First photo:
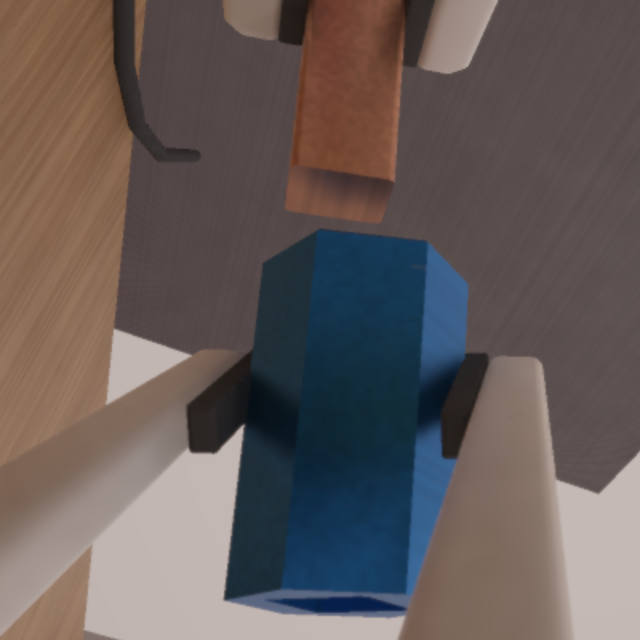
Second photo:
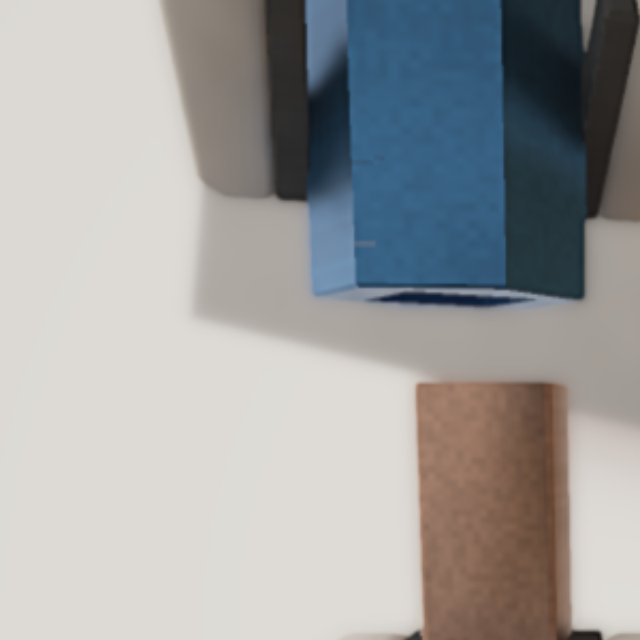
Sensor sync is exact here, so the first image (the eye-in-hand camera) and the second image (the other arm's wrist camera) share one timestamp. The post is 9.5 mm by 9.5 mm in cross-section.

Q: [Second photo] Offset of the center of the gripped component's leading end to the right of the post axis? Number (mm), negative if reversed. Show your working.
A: Leading end at (449, 300), post at (494, 383)
Gap along the axis ≈ 6.1 mm
Pushed straight on, it lands at (452, 384)
Its miss has a component of 41.9 px to the left
Scale that way ≈ 14.12 px/mm
Offset = 41.9 / 14.12 = 3.0 mm
Final answer: -3.0
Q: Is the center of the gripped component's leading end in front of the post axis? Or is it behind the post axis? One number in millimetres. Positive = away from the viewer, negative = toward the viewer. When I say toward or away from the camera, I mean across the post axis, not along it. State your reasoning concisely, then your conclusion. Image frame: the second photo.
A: The second photo: leading end at (449, 300), post at (494, 383)
The first photo: leading end at (367, 271), post at (338, 195)
Let g be the gap along the axis, d the offset away from the second photo's camera, and s the offset to the right in the second photo
s ≈ -3.0 mm
In the second photo it looks 6.0 mm out along the axis: 1.0 g - 0.03 d = 6.0
In the first photo it looks 7.0 mm out along the axis: 0.89 g + 0.46 d + 0.06 s = 7.0
Solving: g = 6.1 mm, d = 3.8 mm
Final answer: 3.8
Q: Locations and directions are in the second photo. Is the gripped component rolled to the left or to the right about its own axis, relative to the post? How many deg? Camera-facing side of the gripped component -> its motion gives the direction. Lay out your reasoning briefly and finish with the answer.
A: Across its leading end, its midline runs from (332, 293) to (557, 306)
Matched to the post, that would run from (331, 299) to (567, 300)
So it's rolled about 34° to the right
Final answer: Right, 34°
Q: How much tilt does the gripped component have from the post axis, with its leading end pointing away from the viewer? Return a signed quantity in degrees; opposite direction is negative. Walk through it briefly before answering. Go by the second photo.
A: Leading end at (449, 300)
20 mm back along its center line: (443, 12)
If it were straight, that would be at (441, 12)
The difference has a component of 0.3 px away from the viewer
At about 3.91 px/mm, that's 0.3 / 3.91 = 0.1 mm
Its tail end leans asin(0.1 / 20) = 0° that way
Final answer: 0
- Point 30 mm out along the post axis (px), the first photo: (311, 501)
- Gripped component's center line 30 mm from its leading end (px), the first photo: (342, 578)
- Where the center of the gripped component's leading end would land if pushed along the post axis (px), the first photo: (372, 215)
